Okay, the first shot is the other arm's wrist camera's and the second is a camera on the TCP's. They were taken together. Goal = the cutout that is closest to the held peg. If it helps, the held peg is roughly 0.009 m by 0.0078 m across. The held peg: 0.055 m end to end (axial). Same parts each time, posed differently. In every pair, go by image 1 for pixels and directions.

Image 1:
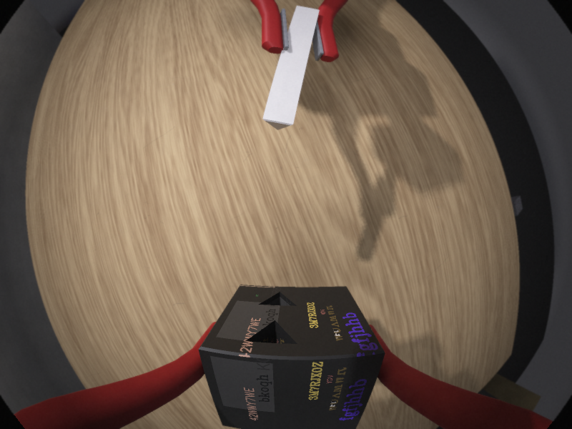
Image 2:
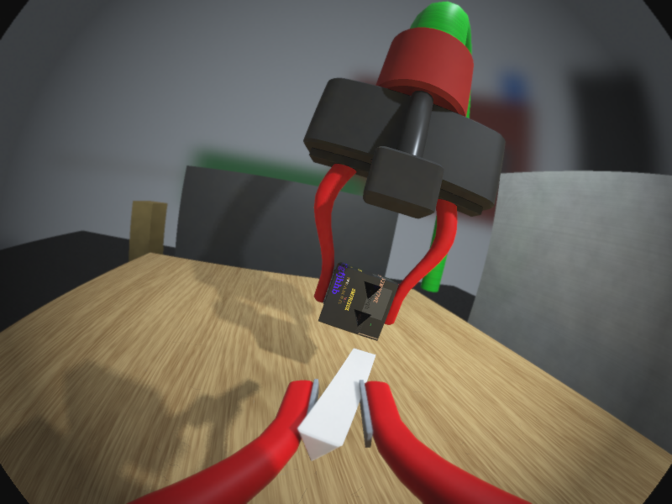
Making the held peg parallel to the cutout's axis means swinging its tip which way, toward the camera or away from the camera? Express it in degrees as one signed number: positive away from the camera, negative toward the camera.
-1
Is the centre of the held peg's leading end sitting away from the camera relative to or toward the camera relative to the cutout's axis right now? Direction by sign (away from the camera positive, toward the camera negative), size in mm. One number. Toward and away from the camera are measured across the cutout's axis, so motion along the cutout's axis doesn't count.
3
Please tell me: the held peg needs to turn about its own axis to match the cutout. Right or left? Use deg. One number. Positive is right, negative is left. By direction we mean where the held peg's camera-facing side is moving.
-4
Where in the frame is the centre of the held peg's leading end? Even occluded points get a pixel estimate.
(277, 125)
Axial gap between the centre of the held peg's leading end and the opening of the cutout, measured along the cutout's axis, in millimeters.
52 mm

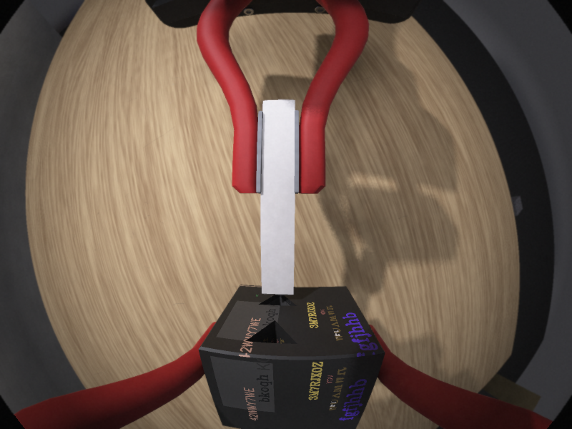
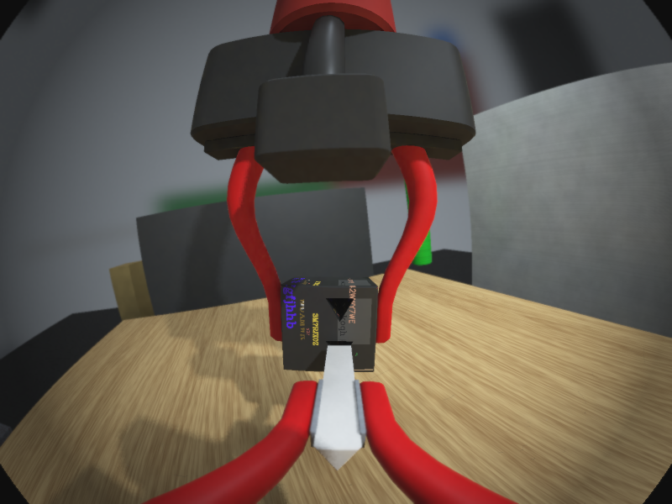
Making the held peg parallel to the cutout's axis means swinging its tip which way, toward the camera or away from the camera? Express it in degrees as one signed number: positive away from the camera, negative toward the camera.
0
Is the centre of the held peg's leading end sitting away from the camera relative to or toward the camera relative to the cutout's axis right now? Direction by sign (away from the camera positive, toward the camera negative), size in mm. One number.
0
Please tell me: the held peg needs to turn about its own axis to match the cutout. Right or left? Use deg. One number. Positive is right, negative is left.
0
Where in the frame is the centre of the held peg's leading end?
(278, 291)
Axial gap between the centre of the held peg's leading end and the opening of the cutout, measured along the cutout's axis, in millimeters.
3 mm

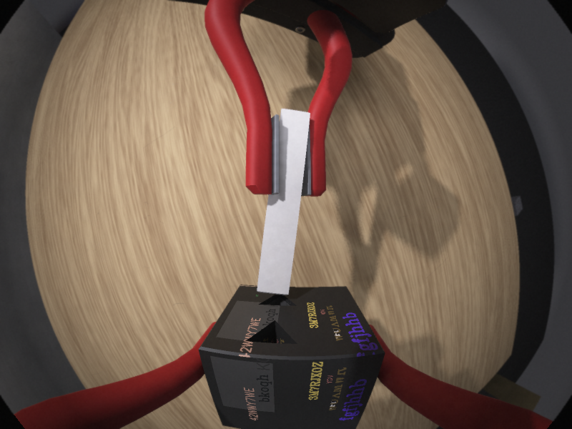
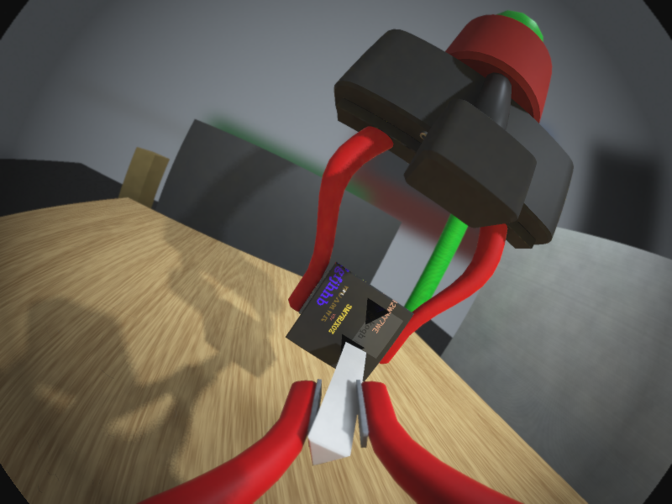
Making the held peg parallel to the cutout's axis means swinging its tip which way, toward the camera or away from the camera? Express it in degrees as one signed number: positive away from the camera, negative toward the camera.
6
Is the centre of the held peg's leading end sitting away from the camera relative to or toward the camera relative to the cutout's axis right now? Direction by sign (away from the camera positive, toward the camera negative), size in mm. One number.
0
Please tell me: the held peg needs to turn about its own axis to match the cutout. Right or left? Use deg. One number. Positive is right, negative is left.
-6
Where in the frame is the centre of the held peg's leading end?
(272, 291)
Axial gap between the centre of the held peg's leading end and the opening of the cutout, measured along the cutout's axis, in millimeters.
3 mm

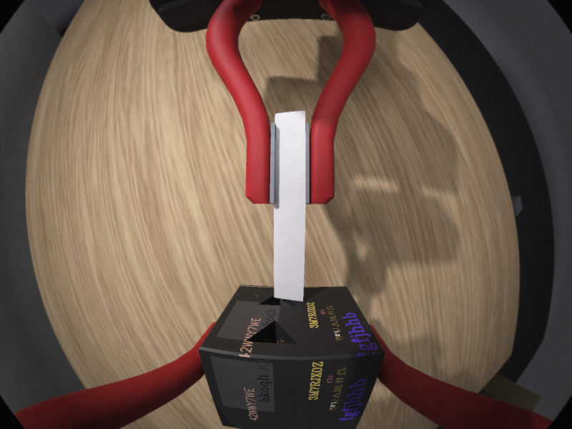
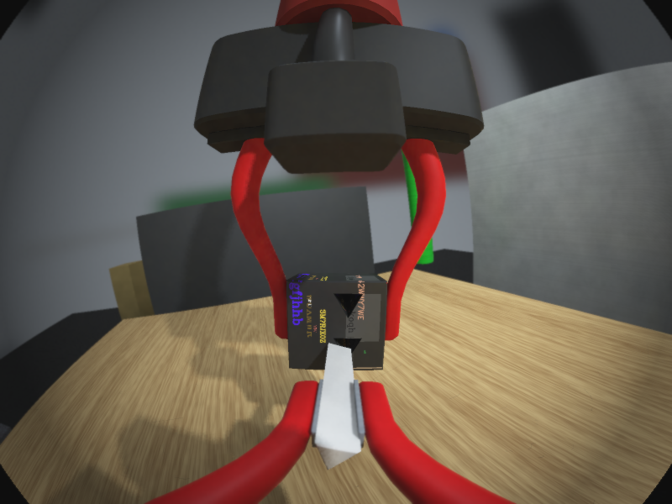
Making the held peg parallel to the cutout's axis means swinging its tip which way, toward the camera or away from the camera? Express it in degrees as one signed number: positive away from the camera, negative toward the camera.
0
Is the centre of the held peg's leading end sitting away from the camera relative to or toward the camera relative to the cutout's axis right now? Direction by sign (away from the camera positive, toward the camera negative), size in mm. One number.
2
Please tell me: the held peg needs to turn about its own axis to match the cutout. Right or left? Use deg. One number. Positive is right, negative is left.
15
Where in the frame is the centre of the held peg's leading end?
(290, 297)
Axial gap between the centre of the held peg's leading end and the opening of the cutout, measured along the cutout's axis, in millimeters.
0 mm

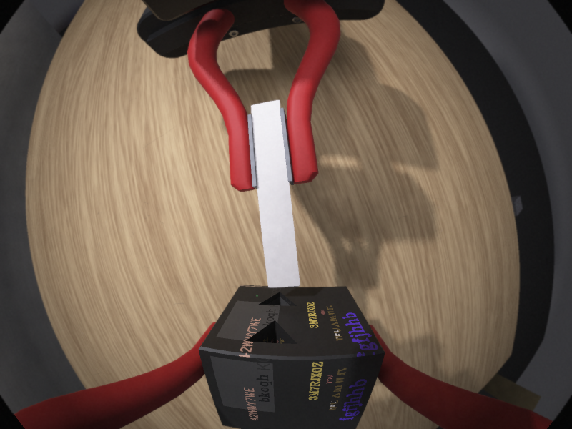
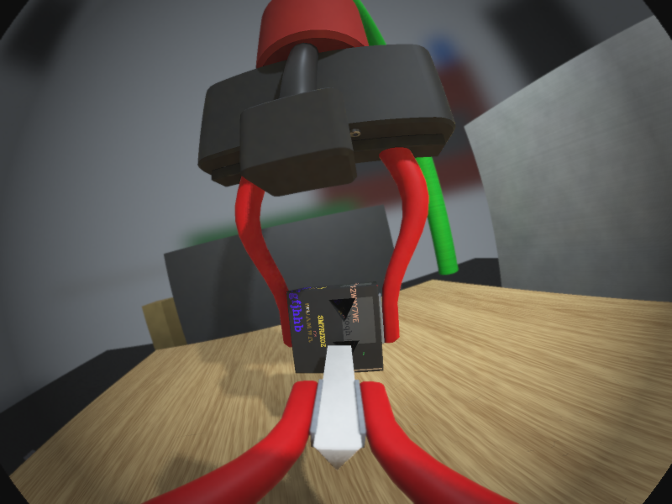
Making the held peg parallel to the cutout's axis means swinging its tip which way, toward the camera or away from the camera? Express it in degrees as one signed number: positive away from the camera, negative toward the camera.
6
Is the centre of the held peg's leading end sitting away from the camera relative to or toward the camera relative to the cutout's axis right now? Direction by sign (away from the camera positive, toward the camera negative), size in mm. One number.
-1
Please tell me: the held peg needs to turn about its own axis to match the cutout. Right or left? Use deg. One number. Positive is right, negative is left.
6
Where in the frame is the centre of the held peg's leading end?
(285, 285)
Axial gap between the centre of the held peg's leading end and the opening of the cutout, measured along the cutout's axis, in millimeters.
5 mm

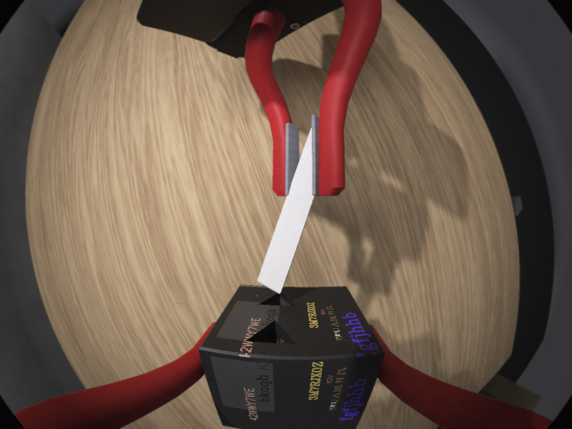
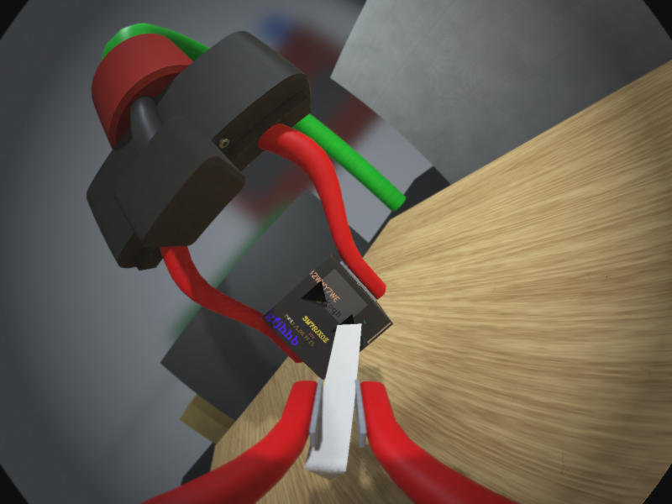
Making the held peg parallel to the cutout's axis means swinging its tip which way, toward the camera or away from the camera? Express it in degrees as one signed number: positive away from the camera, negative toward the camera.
9
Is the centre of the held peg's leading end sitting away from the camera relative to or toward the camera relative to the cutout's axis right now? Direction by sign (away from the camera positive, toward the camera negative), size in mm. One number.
0
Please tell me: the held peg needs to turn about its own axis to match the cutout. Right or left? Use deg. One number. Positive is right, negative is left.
35
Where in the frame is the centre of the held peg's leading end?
(273, 288)
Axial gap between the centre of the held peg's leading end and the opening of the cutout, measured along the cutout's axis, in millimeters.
4 mm
